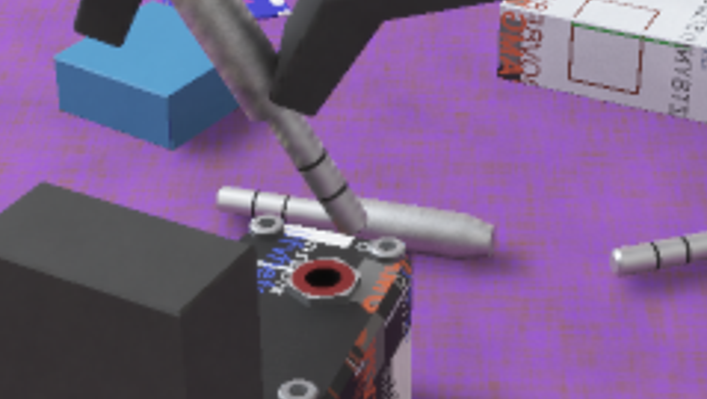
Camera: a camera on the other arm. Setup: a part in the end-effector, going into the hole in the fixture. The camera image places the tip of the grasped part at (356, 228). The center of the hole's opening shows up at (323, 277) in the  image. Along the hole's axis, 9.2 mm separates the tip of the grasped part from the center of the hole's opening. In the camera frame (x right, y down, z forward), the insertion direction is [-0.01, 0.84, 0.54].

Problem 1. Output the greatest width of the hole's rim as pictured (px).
37 px
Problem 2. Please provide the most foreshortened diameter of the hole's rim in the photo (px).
21 px
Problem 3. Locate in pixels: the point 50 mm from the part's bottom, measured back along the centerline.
(215, 13)
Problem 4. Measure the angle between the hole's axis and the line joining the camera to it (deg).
55°
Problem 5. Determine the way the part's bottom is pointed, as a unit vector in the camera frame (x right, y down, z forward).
[0.47, 0.75, 0.47]
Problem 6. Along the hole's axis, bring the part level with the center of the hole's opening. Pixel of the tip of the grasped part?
(356, 269)
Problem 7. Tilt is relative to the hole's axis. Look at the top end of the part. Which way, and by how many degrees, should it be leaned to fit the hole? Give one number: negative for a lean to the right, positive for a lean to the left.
-29°
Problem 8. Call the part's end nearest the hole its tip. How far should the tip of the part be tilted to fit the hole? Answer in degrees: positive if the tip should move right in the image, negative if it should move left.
-29°
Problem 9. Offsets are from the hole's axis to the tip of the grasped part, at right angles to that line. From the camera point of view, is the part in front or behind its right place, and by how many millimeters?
Behind, 3 mm
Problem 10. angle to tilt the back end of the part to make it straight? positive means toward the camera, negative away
+2°
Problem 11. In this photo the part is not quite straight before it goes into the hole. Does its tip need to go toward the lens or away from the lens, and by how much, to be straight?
Away from the lens, 2°
